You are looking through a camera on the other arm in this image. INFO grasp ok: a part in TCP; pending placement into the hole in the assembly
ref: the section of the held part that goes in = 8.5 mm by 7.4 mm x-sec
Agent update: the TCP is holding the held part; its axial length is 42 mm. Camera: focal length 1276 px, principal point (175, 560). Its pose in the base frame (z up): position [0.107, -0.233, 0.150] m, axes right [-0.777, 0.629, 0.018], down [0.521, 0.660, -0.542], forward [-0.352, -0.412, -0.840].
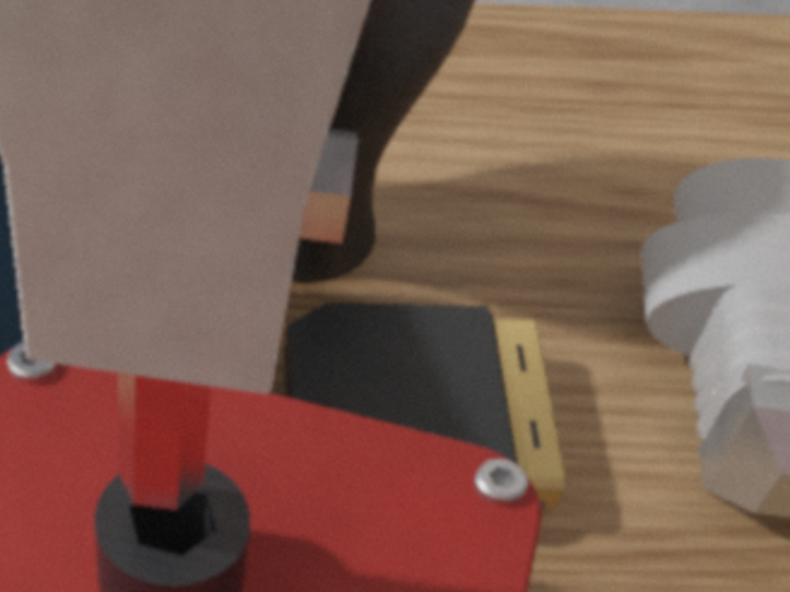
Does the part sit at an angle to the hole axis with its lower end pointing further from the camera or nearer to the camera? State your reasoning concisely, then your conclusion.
Lower end at (160, 480)
10 mm back along its center line: (163, 413)
If it were straight, that would be at (161, 416)
The difference has a component of 3.1 px further from the camera
At about 8.41 px/mm, that's 3.1 / 8.41 = 0.4 mm
Its upper end leans asin(0.4 / 10) = 2° that way, so its lower end points nearer to the camera
So: nearer
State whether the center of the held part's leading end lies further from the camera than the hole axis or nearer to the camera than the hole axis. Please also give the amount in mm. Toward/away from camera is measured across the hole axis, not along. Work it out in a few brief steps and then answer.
Lower end at (160, 480), hole at (172, 518)
Gap along the axis ≈ 4.9 mm
Pushed straight in, it lands at (160, 509)
Its miss has a component of 9.3 px further from the camera
Scale that way ≈ 8.04 px/mm
Offset = 9.3 / 8.04 = 1.2 mm
So: further, 1.2 mm
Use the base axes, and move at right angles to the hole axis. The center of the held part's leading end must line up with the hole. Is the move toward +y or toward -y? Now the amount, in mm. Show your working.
Move to the right ≈ 1.3 mm, along [-0.77, 0.64, 0.00]
Move further from the camera ≈ -1.2 mm, along [-0.64, -0.77, 0.00]
y: 1.3 × 0.64 + -1.2 × -0.77 = 1.8 mm
So: +y, 1.8 mm
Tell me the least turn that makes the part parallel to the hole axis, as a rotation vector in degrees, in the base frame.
[-1, 2, 0]
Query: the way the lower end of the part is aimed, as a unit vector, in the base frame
[0.04, 0.02, -1.00]
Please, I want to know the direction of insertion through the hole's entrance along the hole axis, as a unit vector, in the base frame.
[0.00, 0.00, -1.00]
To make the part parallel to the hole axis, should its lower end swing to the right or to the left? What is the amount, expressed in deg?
right, 1 deg
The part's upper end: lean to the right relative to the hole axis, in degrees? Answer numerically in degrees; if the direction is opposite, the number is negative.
1
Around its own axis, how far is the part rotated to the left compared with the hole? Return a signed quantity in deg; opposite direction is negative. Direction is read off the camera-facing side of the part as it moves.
-9
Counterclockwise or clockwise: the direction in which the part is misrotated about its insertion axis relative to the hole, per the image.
counterclockwise
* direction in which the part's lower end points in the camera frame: [-0.03, 0.57, 0.82]
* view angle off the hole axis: 35 deg
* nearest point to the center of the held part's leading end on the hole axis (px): (173, 490)
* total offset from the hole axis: 1.7 mm
